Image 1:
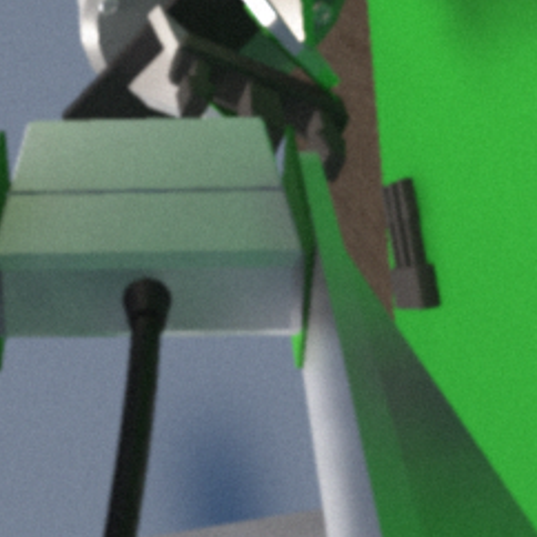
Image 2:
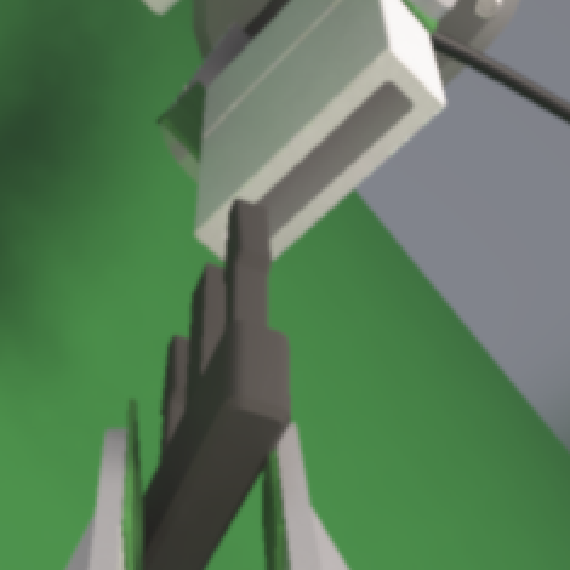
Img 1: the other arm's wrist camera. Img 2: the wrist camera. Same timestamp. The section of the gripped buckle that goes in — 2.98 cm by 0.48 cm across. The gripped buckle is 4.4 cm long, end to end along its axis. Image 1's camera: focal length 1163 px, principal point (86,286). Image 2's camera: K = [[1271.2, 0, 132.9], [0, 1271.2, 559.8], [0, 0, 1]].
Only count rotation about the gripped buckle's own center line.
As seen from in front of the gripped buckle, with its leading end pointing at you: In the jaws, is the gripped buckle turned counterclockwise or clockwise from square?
counterclockwise
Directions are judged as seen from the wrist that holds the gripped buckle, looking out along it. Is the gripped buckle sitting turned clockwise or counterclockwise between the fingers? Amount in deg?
clockwise, 22°
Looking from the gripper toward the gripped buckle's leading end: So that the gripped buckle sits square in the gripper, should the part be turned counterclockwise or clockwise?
counterclockwise
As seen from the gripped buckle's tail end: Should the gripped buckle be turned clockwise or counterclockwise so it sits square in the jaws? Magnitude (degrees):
counterclockwise, 22°
